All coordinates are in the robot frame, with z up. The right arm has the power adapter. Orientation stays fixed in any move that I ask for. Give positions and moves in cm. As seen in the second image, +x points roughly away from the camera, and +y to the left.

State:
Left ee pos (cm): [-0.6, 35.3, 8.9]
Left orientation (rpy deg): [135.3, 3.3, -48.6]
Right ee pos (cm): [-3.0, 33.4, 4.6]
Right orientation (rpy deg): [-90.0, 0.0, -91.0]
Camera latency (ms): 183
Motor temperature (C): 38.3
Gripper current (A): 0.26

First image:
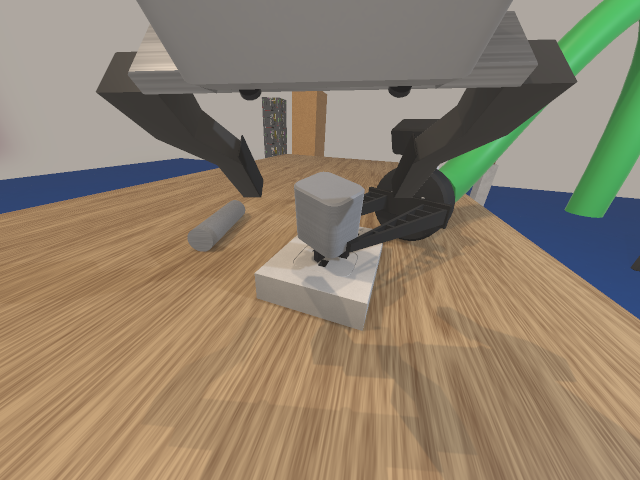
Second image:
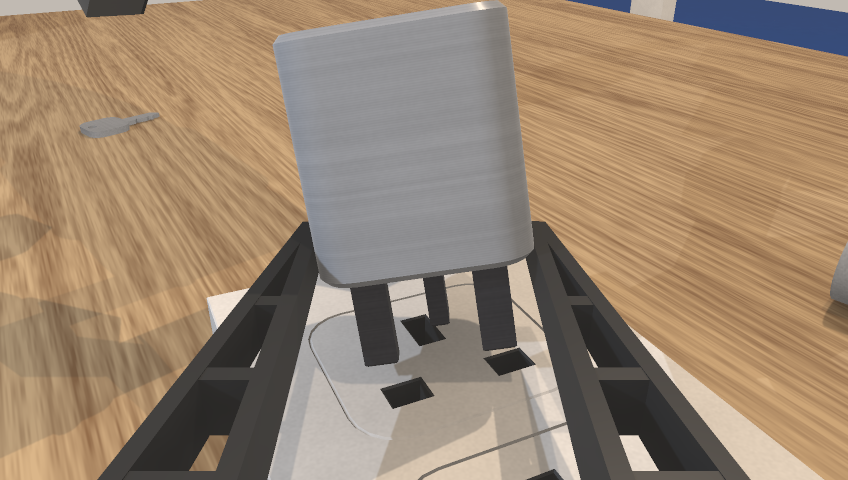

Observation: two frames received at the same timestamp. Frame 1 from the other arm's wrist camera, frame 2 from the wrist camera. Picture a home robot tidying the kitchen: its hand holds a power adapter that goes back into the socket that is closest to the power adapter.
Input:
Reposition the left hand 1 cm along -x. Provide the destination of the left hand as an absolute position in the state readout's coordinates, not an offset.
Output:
[-1.6, 35.3, 8.9]
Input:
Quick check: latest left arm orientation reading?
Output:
[135.3, 3.3, -48.6]
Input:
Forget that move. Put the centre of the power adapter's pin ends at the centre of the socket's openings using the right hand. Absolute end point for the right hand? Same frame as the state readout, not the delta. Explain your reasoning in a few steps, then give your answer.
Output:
Now at [-3.0, 33.4, 4.6]
Move by [0.0, 0.0, -0.4]
x: -3.0 + 0.0 = -3.0
y: 33.4 + 0.0 = 33.4
z: 4.6 - 0.4 = 4.2
=> [-3.0, 33.4, 4.2]
